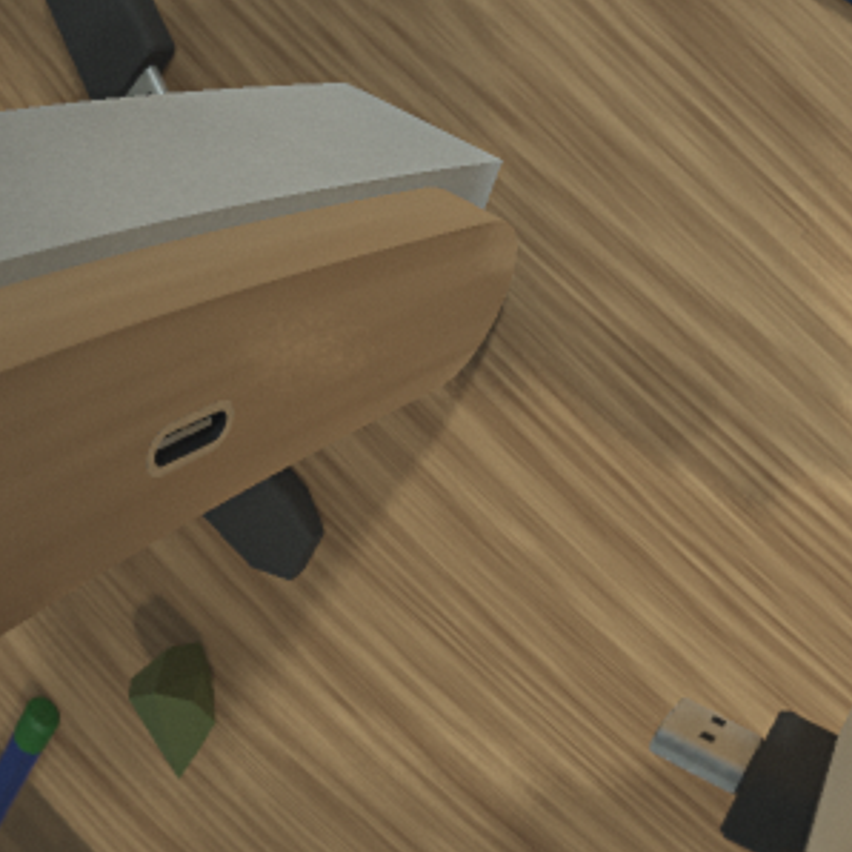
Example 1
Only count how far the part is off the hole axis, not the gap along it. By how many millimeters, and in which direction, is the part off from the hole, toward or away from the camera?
4.8 mm away from the camera
